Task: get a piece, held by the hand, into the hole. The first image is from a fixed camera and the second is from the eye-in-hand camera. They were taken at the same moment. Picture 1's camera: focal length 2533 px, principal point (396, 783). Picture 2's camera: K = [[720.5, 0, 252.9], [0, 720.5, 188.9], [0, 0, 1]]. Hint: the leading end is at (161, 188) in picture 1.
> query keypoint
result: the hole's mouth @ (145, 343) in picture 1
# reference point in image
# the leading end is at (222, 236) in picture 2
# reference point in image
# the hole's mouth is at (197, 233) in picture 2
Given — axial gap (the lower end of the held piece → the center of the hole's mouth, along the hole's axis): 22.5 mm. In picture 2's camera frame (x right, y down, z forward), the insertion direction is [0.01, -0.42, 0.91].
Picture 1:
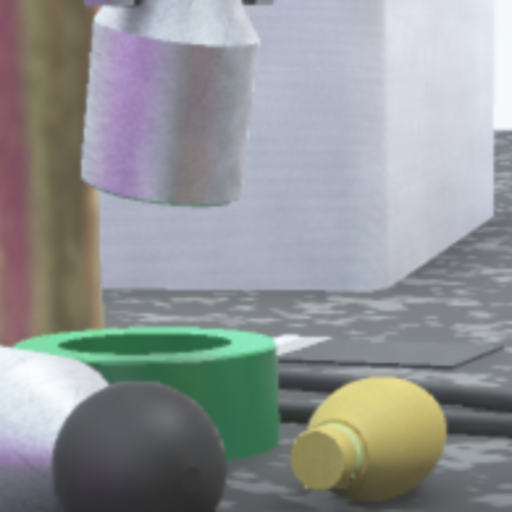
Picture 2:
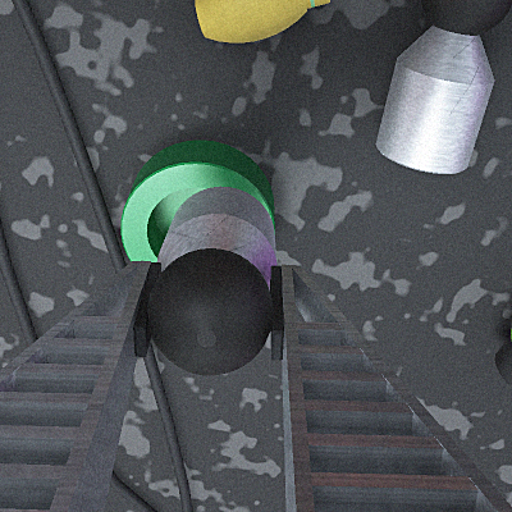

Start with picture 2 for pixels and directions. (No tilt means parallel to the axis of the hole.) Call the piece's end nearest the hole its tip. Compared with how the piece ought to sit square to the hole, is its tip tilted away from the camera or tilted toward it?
Away from the camera

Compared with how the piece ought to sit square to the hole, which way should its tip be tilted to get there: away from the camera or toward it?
Toward it

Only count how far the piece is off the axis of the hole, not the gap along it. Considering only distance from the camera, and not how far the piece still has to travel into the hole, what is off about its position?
It is too close to the camera

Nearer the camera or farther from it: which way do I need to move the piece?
Farther from it.
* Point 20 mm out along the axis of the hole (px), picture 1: (139, 200)
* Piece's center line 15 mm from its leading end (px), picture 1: (172, 75)
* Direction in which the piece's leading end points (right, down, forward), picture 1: [-0.14, 0.90, 0.41]
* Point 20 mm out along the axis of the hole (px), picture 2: (190, 277)
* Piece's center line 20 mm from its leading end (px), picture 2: (217, 270)
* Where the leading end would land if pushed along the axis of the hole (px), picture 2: (227, 191)
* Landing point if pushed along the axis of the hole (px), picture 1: (167, 355)

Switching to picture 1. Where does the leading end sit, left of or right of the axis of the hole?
Right

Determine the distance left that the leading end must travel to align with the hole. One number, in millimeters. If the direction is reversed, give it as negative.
3.0
